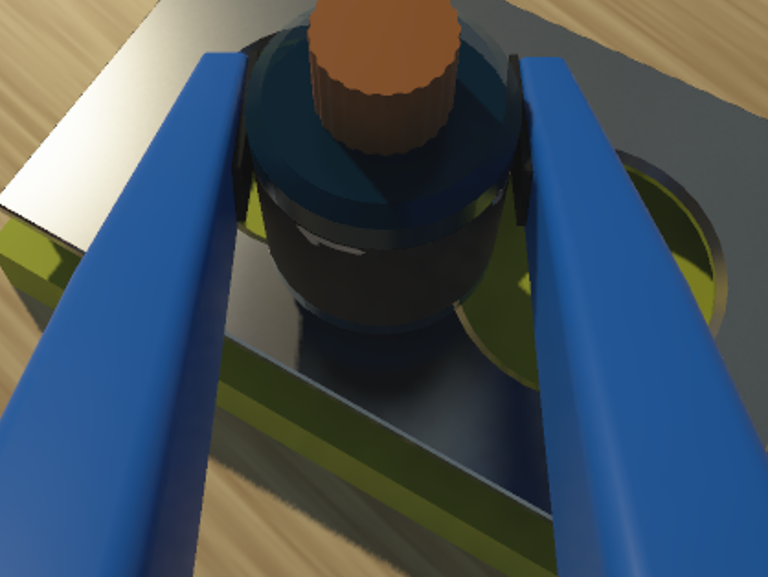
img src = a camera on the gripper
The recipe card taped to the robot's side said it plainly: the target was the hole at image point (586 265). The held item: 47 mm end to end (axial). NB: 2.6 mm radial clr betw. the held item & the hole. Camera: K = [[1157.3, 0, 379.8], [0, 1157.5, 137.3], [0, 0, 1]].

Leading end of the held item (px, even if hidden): x=381, y=232
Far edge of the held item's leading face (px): x=402, y=148
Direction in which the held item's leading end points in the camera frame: [-0.01, 0.49, 0.87]
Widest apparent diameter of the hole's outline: 268 px
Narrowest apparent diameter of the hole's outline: 237 px
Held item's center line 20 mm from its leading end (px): x=382, y=161
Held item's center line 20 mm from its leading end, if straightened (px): x=382, y=161

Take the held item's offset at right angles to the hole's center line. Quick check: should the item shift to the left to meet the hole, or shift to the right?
It should shift to the right.

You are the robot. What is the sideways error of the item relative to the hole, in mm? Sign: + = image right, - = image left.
-28 mm
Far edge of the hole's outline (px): x=603, y=153
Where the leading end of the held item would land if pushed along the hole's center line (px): x=381, y=241
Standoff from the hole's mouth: 3 mm
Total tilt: 0°
